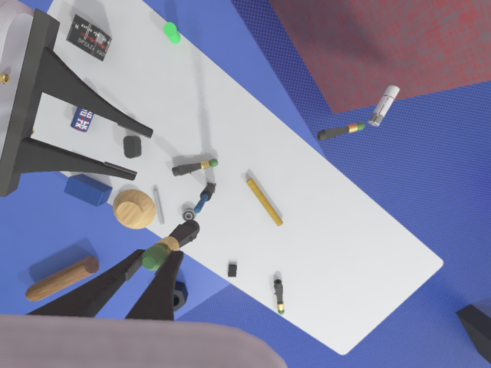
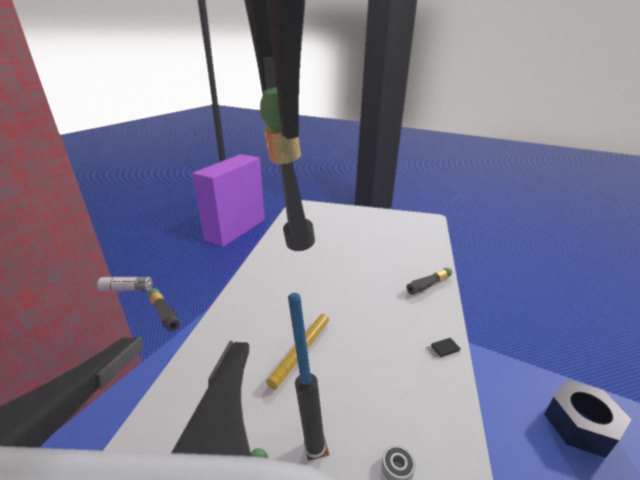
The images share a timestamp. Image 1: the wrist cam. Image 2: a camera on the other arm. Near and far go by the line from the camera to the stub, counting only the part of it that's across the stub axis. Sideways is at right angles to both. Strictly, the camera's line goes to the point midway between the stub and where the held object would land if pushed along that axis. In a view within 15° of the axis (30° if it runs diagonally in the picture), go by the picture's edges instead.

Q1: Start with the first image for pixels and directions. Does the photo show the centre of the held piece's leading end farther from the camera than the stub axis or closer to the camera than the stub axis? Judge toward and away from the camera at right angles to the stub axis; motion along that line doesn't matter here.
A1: farther

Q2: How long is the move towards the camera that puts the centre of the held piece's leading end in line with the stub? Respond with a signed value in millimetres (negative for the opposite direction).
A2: 5

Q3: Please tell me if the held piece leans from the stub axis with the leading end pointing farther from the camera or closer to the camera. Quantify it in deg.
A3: 1° farther

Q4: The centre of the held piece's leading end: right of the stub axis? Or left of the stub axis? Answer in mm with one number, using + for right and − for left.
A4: 3
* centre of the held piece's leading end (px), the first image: (191, 228)
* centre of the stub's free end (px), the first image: (196, 210)
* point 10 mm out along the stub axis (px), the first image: (195, 213)
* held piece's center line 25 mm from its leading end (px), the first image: (179, 238)
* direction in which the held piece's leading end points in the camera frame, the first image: [0.07, -0.07, 1.00]
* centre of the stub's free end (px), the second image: (293, 294)
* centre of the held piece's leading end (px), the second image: (300, 242)
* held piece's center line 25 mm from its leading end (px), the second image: (291, 192)
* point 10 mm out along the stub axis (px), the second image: (291, 277)
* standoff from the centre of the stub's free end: 27 mm
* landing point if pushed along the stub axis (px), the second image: (306, 290)
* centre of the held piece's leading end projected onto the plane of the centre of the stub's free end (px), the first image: (197, 217)

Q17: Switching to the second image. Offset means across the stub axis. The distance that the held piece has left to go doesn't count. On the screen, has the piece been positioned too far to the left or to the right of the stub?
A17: It has been positioned too far to the right.

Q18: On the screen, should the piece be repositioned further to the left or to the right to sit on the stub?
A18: It should be repositioned further to the left.
